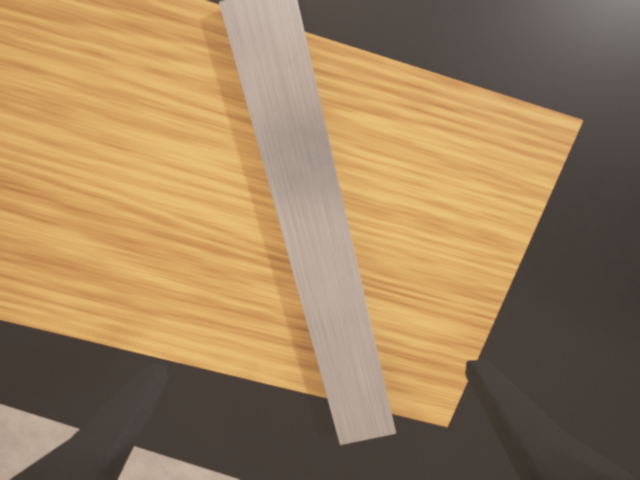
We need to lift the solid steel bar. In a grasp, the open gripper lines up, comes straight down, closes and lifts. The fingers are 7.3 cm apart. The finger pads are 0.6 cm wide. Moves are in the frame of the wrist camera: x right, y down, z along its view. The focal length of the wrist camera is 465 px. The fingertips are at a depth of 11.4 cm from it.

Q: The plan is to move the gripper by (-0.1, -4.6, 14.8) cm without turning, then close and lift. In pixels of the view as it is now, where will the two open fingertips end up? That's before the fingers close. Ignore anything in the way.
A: (251, 215) and (380, 214)

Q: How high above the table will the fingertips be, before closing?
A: 1.5 cm

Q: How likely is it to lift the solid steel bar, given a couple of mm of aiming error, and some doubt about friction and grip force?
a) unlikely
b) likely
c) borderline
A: c

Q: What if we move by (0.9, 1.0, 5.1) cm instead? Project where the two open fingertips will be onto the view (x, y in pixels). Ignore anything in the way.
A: (240, 359) and (446, 356)

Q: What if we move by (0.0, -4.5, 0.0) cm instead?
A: (167, 188) and (465, 185)

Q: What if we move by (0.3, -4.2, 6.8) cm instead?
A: (231, 214) and (417, 212)
